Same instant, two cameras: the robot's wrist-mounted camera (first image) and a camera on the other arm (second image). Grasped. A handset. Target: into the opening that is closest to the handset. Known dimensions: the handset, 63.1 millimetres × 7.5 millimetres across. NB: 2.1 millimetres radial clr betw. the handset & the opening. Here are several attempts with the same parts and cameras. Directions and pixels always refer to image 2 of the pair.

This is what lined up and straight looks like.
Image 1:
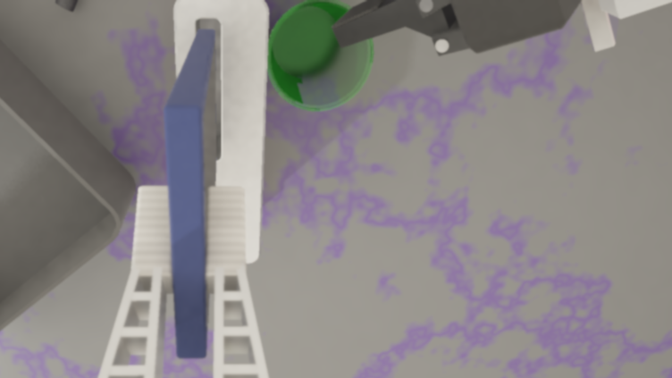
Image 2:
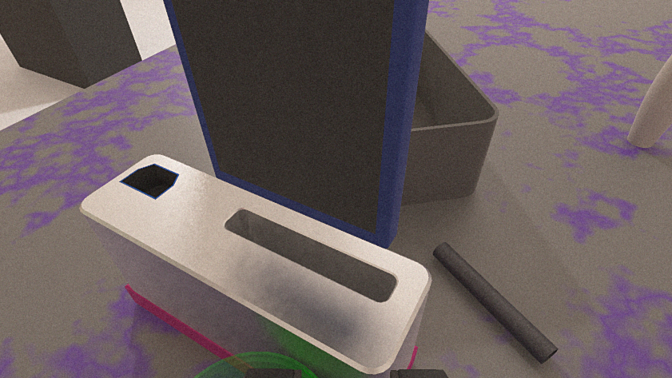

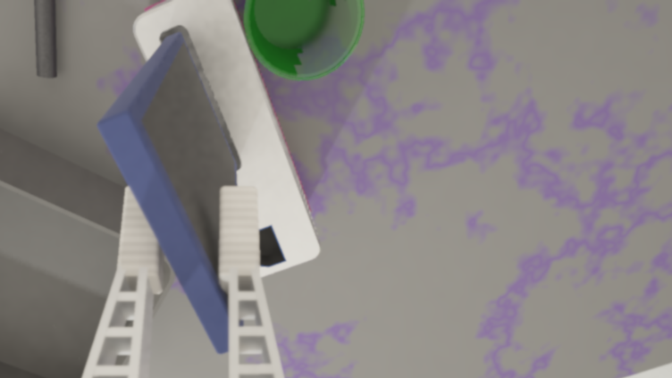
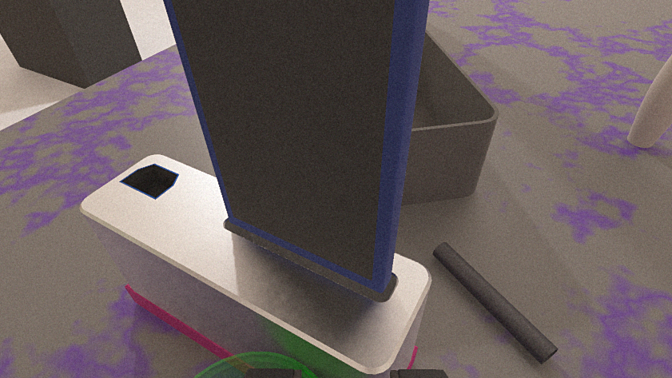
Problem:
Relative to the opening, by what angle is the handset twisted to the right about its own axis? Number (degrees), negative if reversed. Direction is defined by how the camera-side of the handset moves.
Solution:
0
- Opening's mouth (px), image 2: (304, 249)
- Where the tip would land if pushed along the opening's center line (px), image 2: (304, 249)

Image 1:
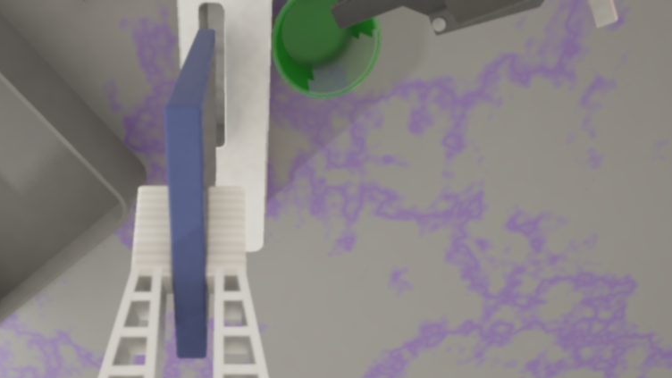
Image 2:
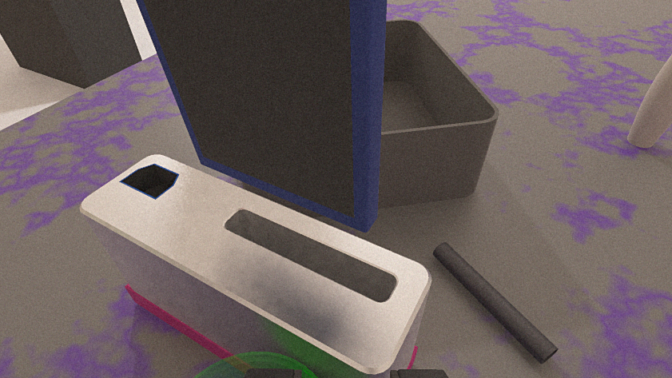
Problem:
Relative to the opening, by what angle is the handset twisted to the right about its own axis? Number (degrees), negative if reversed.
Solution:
0
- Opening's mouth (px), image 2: (304, 249)
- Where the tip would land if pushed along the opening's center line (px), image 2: (289, 242)

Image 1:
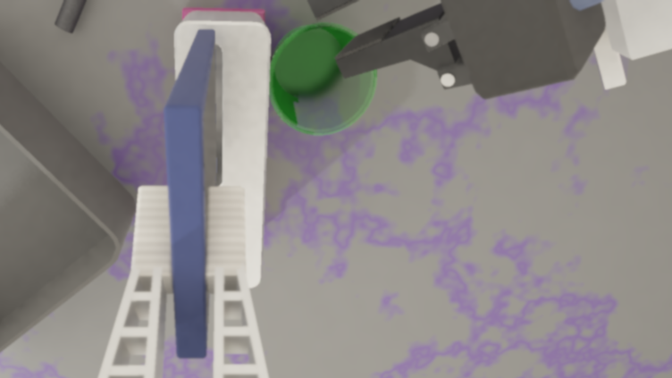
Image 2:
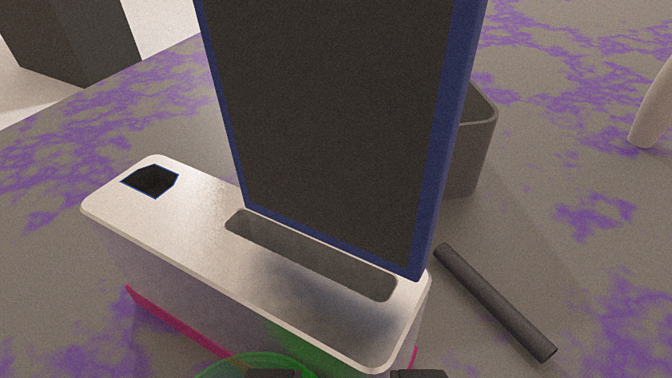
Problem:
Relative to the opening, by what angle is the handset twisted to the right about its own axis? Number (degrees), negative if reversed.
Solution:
0
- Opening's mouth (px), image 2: (304, 249)
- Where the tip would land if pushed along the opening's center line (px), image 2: (329, 259)
